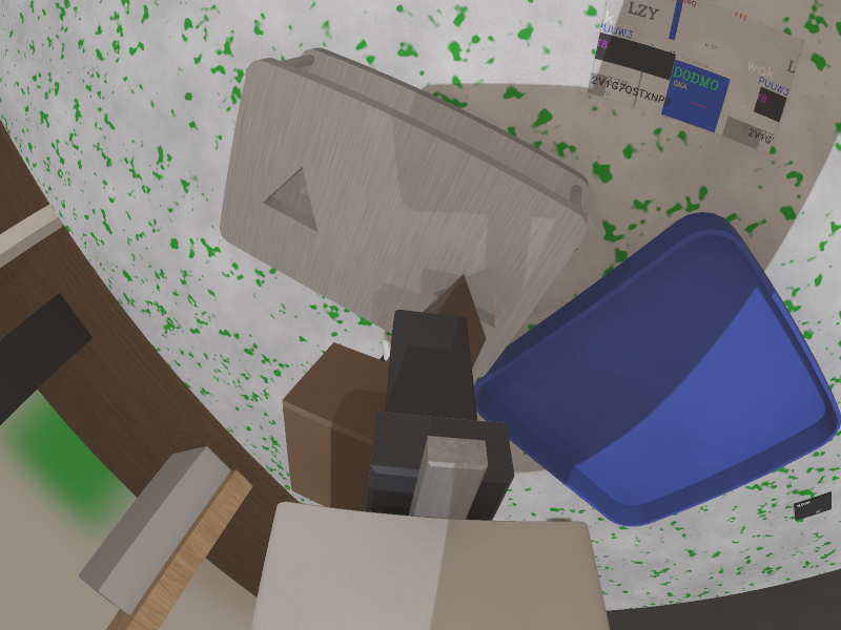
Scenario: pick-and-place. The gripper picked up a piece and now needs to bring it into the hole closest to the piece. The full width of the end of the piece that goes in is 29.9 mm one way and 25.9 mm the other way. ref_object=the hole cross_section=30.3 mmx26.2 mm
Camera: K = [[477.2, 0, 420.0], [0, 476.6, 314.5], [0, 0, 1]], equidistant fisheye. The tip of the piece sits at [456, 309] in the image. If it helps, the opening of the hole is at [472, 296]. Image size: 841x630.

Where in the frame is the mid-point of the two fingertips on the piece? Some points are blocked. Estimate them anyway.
[420, 372]
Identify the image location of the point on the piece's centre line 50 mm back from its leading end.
[410, 385]
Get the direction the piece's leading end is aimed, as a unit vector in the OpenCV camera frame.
[0.36, -0.50, 0.79]
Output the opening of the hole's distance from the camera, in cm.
19.8 cm
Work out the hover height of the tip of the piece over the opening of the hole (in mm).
8.1 mm
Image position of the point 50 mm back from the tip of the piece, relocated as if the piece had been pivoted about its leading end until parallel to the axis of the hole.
[415, 392]
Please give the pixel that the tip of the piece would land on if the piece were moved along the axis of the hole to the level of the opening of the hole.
[461, 298]
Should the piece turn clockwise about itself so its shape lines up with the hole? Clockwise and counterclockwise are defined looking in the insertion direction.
Yes
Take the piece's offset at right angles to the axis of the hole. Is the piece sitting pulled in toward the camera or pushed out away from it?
Pushed out away from the camera, 3.4 mm.
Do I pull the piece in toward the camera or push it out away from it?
Pull it in toward the camera, 3.4 mm.
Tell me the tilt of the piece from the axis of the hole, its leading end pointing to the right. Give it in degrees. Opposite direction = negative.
+3.2
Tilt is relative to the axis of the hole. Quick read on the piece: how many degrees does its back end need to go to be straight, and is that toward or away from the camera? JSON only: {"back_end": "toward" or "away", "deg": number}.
{"back_end": "away", "deg": 2.4}
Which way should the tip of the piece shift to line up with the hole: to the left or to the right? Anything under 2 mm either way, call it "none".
Right
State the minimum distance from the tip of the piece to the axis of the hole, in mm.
5.2 mm
